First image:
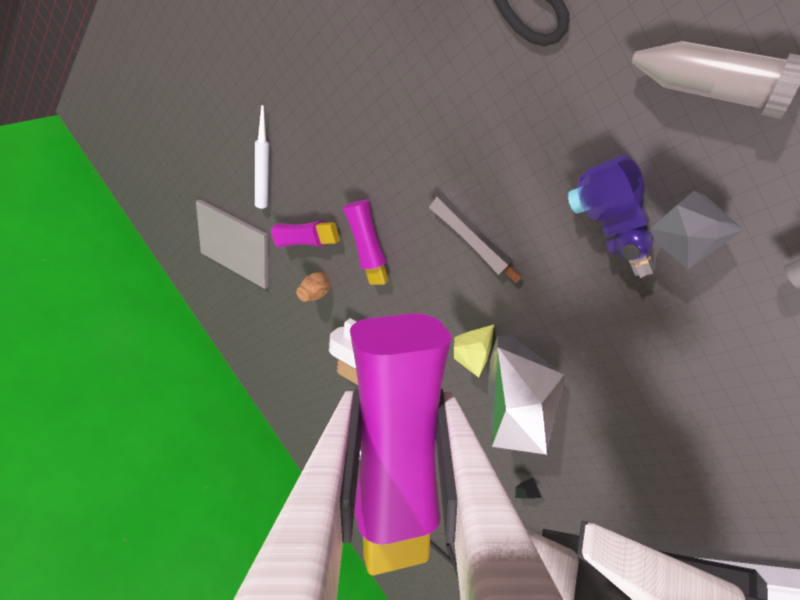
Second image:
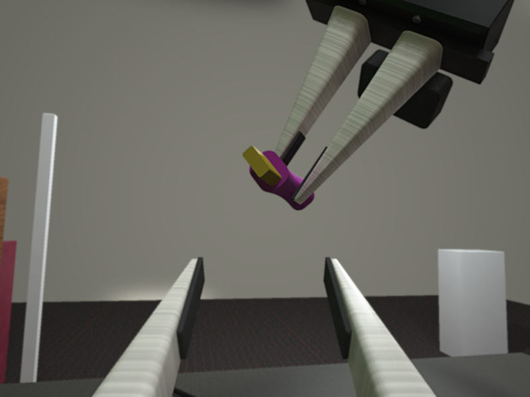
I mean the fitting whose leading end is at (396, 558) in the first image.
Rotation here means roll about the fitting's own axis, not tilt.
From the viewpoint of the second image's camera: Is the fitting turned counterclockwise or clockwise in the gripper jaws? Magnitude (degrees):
16° clockwise
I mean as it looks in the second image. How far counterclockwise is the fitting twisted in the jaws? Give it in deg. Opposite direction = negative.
-16
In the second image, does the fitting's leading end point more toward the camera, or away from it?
toward
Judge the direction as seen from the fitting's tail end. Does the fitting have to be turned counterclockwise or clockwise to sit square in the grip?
clockwise
